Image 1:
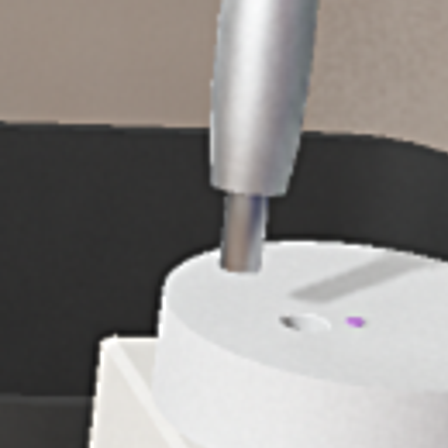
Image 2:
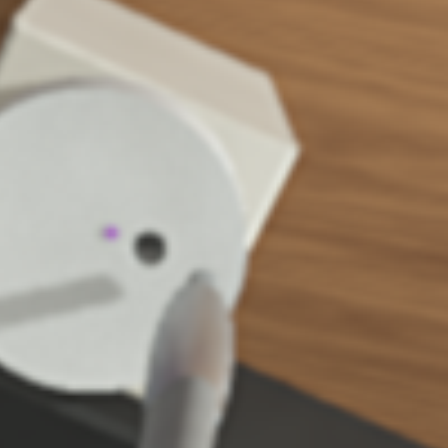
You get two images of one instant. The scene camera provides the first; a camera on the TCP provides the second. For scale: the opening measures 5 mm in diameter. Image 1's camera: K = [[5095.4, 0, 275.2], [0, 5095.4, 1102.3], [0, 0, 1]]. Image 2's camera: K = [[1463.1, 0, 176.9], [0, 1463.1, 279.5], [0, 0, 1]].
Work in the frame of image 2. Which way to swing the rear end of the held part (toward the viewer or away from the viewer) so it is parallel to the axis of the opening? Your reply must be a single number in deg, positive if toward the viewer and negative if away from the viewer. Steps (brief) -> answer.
Tip at x=202, y=283
30 mm back along its center line: x=185, y=387
If it were straight, that would be at x=208, y=360
The difference has a component of 27.3 px away from the viewer
At about 8.2 px/mm, that's 27.3 / 8.2 = 3.3 mm
Its rear end leans asin(3.3 / 30) = 6° that way, so its tip points toward the viewer
Answer: +6
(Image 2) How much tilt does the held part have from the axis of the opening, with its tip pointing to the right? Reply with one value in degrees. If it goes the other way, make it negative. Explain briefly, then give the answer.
Tip at x=202, y=283
30 mm back along its center line: x=185, y=387
If it were straight, that would be at x=208, y=360
The difference has a component of 23.2 px to the left
At about 8.75 px/mm, that's 23.2 / 8.75 = 2.7 mm
Its rear end leans asin(2.7 / 30) = 5° that way, so its tip points to the right
Answer: +5
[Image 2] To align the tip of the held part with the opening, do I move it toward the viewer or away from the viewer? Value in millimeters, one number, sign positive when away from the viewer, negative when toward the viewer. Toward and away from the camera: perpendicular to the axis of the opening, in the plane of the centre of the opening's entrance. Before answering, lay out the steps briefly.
Image 2: tip at x=202, y=283, opening at x=148, y=249
Image 1: tip at x=239, y=269, opening at x=304, y=322
Let g be the gap along the axis, d the offset away from image 2's camera, and s the offset to the right in image 2
s ≈ 7.3 mm
In image 2 it looks 4.1 mm out along the axis: 0.27 g + 0.96 d - 0.06 s = 4.1
In image 1 it looks 4.4 mm out along the axis: 0.94 g + 0.24 d - 0.24 s = 4.4
Solving: g = 5.8 mm, d = 3.1 mm
Answer: -3.1
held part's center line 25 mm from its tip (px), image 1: x=267, y=27
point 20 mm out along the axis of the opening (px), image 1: x=329, y=139
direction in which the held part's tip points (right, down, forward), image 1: [-0.12, 0.93, 0.35]
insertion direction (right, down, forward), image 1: [-0.12, 0.87, 0.48]
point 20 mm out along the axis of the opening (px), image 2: x=146, y=293
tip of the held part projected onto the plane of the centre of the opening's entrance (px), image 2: x=202, y=270
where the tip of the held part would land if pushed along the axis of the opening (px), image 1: x=232, y=322
